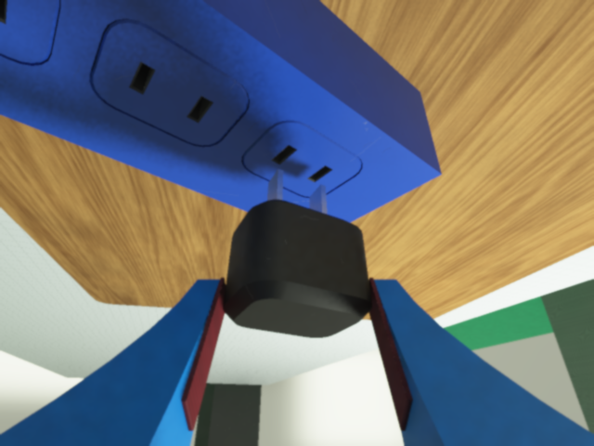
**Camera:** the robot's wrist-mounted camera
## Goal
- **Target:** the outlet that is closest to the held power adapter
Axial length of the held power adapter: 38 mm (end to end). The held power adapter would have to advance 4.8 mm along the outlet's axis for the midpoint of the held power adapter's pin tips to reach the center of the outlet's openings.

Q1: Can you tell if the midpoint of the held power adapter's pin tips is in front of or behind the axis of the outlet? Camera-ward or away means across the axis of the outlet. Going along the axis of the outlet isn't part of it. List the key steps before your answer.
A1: Tip at x=296, y=183, outlet at x=302, y=165
Gap along the axis ≈ 4.8 mm
Pushed straight in, it lands at x=297, y=169
Its miss has a component of 4.6 px away from the viewer
Scale that way ≈ 2.33 px/mm
Offset = 4.6 / 2.33 = 2.0 mm
Answer: behind
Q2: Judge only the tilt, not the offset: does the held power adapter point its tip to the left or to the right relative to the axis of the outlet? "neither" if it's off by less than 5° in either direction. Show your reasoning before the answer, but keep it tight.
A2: Tip at x=296, y=183
30 mm back along its center line: x=296, y=286
If it were straight, that would be at x=296, y=290
The difference has a component of 0.9 px to the right
At about 4.47 px/mm, that's 0.9 / 4.47 = 0.2 mm
Its rear end leans asin(0.2 / 30) = 0° that way
Answer: neither
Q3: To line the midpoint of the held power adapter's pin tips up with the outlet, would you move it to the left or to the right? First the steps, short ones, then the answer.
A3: Tip at x=296, y=183, outlet at x=302, y=165
Gap along the axis ≈ 4.8 mm
Pushed straight in, it lands at x=297, y=169
Its miss has a component of 5.4 px to the left
Scale that way ≈ 3.63 px/mm
Offset = 5.4 / 3.63 = 1.5 mm
Answer: right
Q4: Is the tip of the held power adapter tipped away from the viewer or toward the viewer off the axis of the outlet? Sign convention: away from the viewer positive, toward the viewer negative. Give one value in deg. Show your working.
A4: Tip at x=296, y=183
30 mm back along its center line: x=296, y=286
If it were straight, that would be at x=296, y=290
The difference has a component of 3.8 px toward the viewer
At about 1.49 px/mm, that's 3.8 / 1.49 = 2.6 mm
Its rear end leans asin(2.6 / 30) = 5° that way, so its tip points away from the viewer
Answer: 5
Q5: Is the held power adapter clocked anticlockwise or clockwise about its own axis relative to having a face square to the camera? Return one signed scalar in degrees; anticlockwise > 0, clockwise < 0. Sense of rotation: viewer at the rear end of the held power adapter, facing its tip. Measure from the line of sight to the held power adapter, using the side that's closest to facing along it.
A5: -28
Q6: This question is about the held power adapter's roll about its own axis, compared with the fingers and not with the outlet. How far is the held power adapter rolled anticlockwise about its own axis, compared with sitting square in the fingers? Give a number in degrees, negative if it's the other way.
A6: -28
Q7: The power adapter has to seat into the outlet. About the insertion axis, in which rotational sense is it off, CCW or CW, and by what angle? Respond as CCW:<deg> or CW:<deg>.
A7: CCW:11
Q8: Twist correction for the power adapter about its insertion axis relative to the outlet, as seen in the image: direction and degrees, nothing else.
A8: clockwise 11°
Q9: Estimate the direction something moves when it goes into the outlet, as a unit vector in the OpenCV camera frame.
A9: [0.01, -0.87, 0.50]
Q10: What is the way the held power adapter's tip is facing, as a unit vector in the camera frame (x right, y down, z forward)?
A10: [0.00, -0.82, 0.57]
